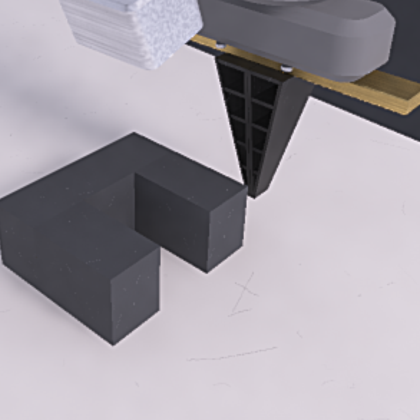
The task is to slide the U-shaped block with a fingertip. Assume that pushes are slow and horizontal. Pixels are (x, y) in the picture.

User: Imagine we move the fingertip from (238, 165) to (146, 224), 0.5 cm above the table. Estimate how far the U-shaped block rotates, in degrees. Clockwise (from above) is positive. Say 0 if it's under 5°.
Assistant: 0
